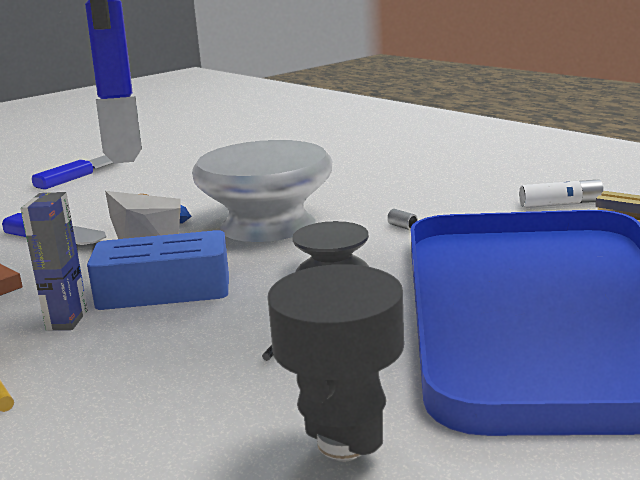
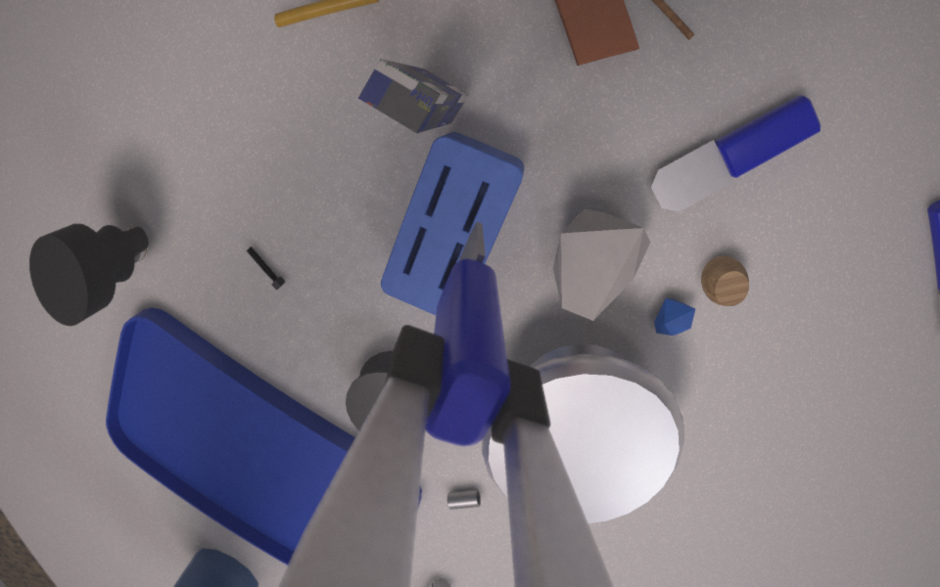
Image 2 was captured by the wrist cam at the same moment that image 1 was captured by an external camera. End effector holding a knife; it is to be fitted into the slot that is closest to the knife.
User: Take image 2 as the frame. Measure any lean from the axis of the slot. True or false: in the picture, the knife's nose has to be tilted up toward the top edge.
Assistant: False

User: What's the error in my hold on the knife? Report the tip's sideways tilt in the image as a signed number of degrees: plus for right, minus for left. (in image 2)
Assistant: -8°

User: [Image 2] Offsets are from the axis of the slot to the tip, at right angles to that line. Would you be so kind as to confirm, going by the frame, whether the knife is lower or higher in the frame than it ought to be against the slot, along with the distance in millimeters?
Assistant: Lower, 3 mm

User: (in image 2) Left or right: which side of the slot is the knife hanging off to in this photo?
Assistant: right

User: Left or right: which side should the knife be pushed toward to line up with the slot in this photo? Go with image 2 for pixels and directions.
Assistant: left

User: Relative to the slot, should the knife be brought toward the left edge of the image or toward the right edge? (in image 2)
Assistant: It should be brought toward the left edge.
